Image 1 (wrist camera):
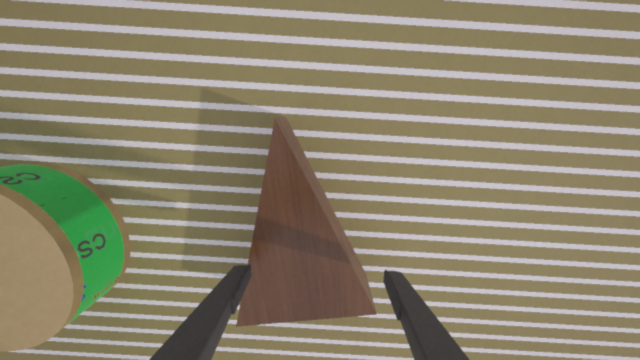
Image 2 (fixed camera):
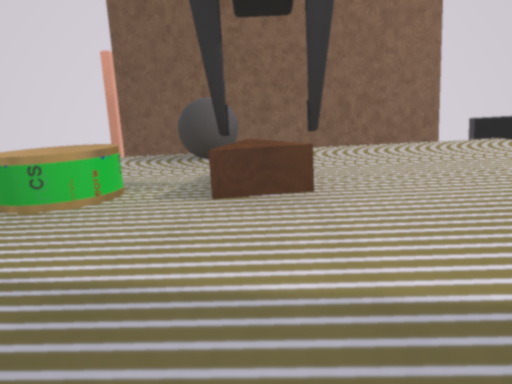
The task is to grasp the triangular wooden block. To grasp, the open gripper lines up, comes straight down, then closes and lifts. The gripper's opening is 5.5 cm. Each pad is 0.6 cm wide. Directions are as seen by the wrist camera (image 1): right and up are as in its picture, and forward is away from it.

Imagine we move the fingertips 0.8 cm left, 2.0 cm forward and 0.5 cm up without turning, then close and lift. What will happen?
It's held firmly, and lifts cleanly.

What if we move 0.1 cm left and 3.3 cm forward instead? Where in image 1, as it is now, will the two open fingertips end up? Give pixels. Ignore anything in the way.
(266, 249) and (367, 252)
